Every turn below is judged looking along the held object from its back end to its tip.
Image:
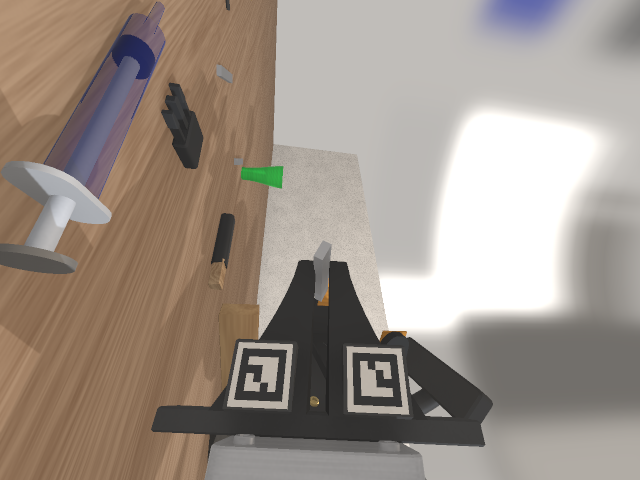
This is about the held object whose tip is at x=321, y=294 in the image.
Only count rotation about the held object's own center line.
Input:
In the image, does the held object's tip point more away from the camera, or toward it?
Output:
away
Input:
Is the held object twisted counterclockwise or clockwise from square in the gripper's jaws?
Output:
clockwise
